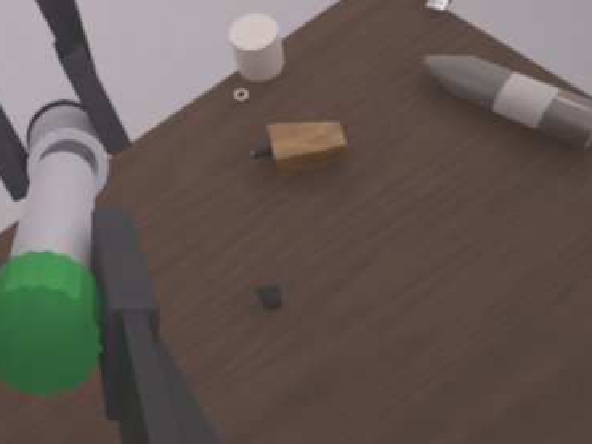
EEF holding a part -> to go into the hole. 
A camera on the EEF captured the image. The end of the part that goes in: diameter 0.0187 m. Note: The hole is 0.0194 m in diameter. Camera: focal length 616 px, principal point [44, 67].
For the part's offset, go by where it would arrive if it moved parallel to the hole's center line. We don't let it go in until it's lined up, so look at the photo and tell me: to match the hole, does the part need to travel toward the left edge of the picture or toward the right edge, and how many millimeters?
Toward the right edge, 1.7 mm

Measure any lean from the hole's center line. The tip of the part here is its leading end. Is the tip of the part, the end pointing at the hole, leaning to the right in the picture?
Yes

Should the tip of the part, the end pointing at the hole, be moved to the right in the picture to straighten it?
No

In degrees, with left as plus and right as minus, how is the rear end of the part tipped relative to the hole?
+6°

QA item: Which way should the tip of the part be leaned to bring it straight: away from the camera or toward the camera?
The tip should be leaned 4° away from the camera.

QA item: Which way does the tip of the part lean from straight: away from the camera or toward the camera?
The tip leans 4° toward the camera.
